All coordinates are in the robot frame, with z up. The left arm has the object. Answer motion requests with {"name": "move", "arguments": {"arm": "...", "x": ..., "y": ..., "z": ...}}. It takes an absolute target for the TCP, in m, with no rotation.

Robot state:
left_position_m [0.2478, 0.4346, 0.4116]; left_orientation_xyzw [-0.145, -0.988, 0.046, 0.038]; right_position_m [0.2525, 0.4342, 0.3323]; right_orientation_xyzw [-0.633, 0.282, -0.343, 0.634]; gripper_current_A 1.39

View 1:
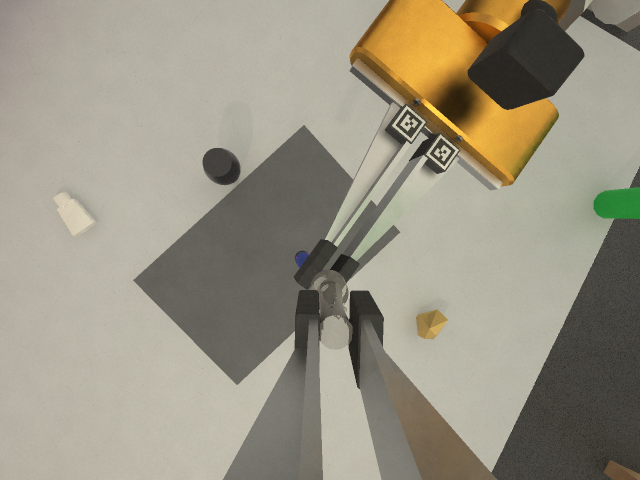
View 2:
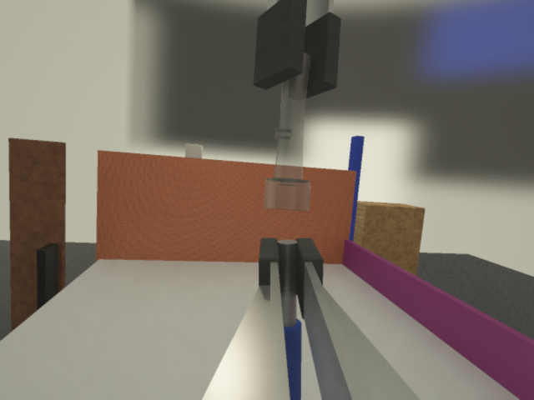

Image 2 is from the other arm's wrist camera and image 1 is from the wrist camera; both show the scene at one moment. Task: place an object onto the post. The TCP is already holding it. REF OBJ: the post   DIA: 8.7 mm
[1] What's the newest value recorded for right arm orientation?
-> [-0.633, 0.282, -0.343, 0.634]
